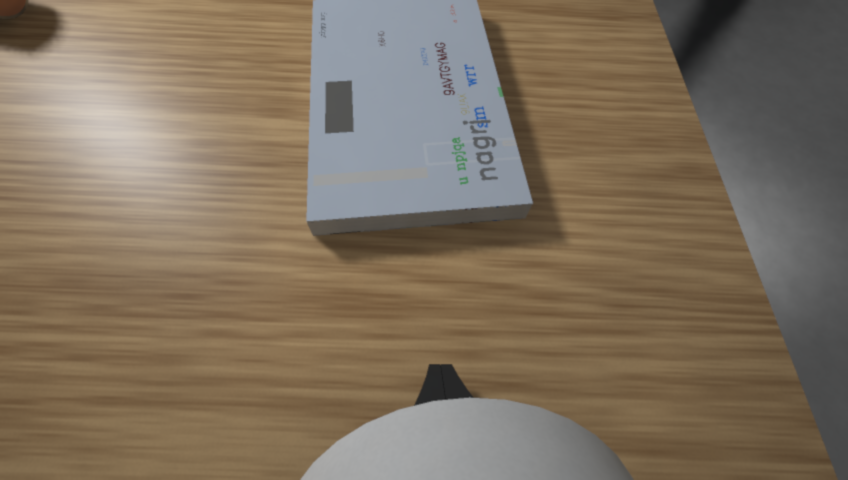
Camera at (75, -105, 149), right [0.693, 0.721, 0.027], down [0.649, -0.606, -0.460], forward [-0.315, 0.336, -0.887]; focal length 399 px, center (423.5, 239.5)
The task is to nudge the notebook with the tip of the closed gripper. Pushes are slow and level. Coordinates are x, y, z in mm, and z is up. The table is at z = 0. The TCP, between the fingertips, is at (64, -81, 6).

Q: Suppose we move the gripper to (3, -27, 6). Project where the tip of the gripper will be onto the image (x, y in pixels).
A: (429, 176)

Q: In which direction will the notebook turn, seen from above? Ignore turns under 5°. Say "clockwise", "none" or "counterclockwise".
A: none

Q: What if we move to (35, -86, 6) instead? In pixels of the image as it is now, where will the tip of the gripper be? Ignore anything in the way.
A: (375, 317)
